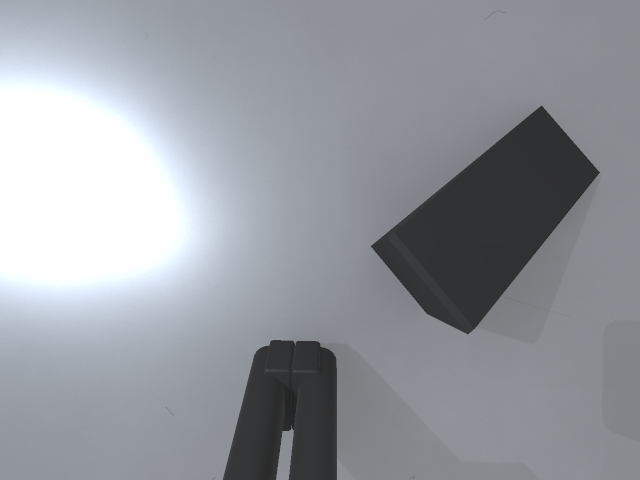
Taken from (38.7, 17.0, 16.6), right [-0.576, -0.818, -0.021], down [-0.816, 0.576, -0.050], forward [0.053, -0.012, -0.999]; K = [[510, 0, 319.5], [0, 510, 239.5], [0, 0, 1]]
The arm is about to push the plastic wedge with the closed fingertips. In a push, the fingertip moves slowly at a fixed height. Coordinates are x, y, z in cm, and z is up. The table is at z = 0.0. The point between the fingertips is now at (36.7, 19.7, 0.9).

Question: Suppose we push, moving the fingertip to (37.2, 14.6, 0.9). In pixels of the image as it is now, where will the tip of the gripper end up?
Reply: (420, 259)

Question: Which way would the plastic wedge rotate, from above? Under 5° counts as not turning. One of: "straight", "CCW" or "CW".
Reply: straight

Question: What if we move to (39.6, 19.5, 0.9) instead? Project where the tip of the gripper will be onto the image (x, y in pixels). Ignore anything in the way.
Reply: (245, 288)

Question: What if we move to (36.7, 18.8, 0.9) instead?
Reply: (319, 352)

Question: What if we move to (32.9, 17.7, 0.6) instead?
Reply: (420, 433)
